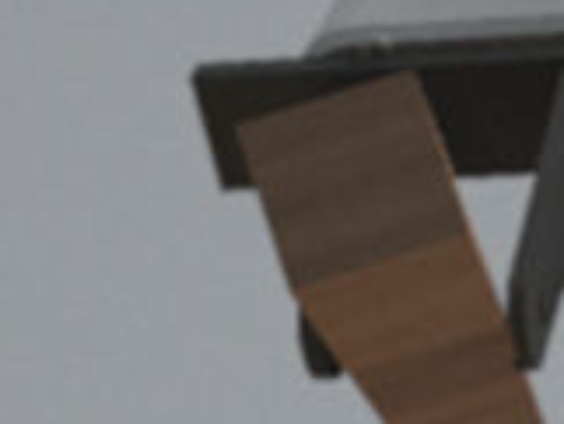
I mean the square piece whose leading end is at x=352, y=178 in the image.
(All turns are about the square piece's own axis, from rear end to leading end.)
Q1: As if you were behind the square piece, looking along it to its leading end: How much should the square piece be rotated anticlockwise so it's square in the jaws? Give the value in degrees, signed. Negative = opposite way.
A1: 19

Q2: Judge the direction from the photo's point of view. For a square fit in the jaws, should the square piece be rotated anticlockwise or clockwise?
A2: Clockwise

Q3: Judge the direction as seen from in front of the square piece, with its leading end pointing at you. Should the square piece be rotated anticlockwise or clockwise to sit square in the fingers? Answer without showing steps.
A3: Clockwise

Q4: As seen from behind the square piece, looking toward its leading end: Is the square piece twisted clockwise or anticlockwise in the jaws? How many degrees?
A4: Clockwise, 19°
